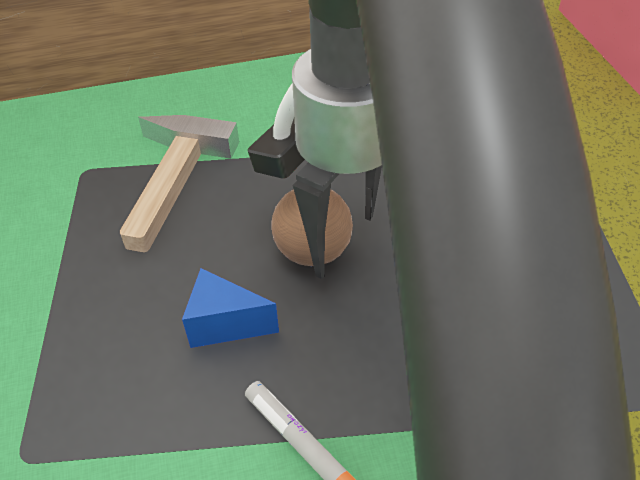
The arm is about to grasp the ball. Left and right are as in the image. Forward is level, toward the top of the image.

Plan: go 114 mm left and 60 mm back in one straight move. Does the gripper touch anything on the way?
Yes.
